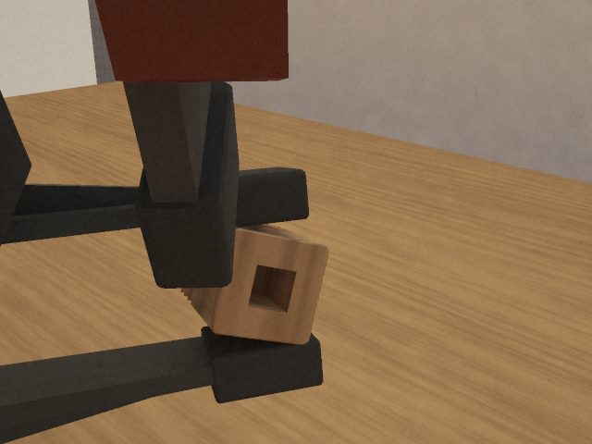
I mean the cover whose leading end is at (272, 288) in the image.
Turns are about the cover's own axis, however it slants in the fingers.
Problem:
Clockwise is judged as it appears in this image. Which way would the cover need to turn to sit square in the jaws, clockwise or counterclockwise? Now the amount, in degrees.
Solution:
counterclockwise, 19°
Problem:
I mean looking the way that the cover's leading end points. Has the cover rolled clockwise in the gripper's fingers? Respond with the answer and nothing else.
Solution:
no
